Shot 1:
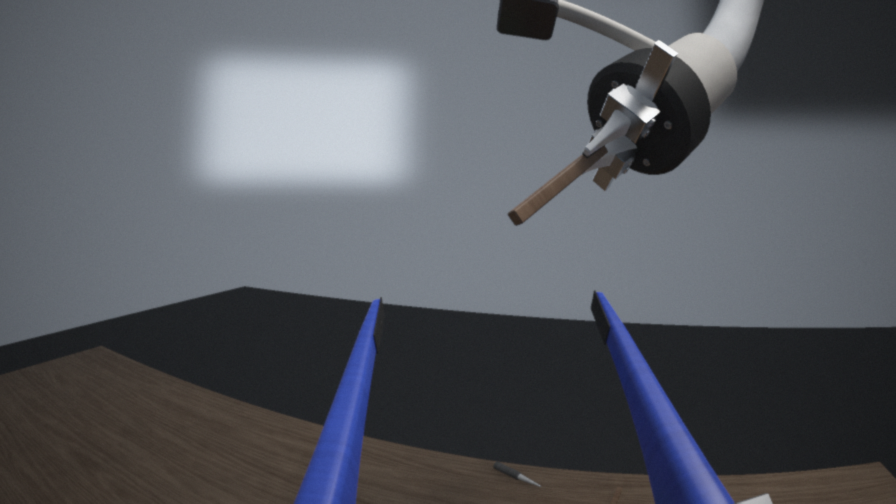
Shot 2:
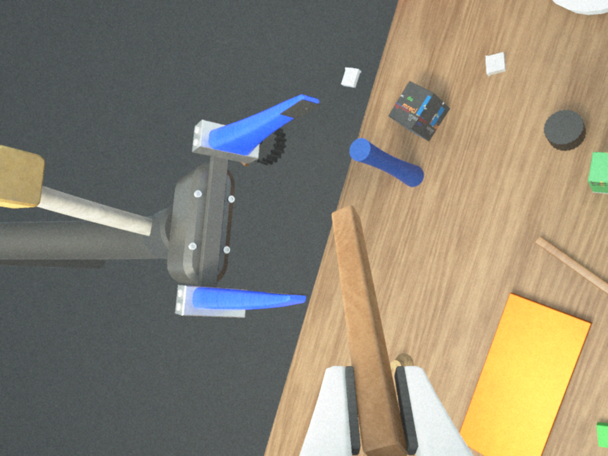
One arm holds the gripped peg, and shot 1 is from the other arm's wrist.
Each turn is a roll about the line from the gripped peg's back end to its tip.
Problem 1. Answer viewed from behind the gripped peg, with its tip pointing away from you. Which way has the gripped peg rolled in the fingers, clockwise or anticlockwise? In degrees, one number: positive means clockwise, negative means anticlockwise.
-27
